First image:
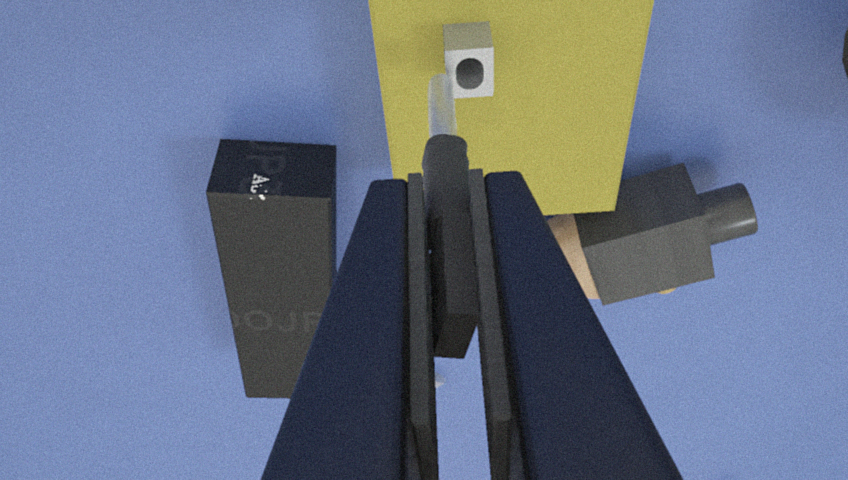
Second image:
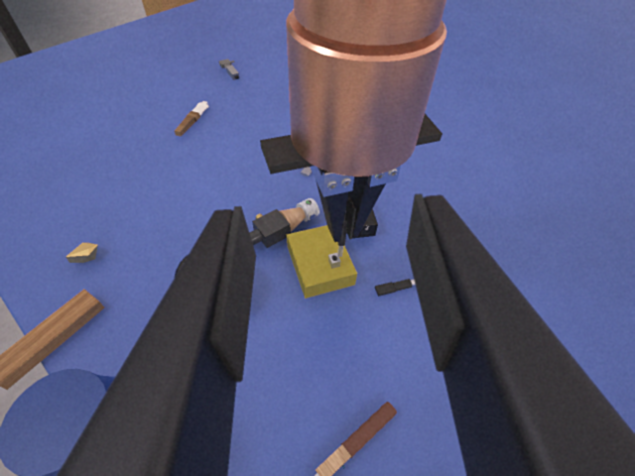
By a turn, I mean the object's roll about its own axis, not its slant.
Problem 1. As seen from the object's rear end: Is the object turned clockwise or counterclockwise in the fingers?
Clockwise
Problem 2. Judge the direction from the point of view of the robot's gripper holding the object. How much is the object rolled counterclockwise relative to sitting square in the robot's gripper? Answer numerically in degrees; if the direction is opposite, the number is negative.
-13.4
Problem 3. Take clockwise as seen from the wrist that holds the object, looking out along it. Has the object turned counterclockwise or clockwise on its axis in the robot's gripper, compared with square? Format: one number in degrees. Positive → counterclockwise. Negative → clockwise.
-13.4
